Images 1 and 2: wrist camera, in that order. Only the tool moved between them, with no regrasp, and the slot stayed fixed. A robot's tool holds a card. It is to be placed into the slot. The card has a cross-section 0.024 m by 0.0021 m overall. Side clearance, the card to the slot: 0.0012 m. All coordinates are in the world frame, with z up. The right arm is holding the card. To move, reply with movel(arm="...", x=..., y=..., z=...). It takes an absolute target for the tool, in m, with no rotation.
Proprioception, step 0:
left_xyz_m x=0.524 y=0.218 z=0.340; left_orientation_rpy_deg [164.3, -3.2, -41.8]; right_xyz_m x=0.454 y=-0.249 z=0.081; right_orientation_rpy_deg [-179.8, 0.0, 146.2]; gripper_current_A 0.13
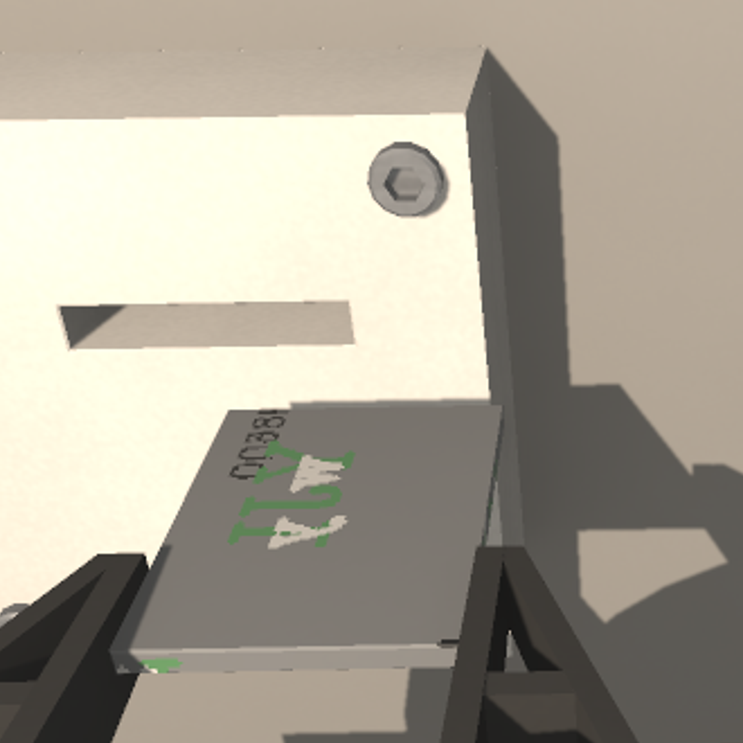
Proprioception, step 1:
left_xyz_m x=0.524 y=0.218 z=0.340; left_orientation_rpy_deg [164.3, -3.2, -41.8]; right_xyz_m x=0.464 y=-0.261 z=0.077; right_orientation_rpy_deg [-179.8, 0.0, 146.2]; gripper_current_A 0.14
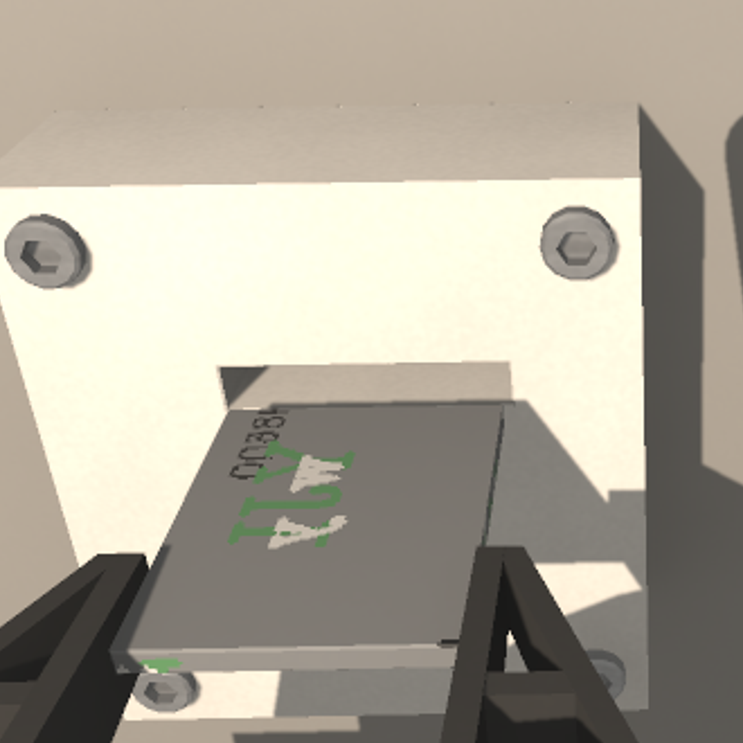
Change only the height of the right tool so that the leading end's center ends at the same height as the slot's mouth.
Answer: movel(arm="right", x=0.464, y=-0.261, z=0.072)
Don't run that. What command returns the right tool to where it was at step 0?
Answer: movel(arm="right", x=0.454, y=-0.249, z=0.081)
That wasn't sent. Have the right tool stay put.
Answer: movel(arm="right", x=0.464, y=-0.261, z=0.077)
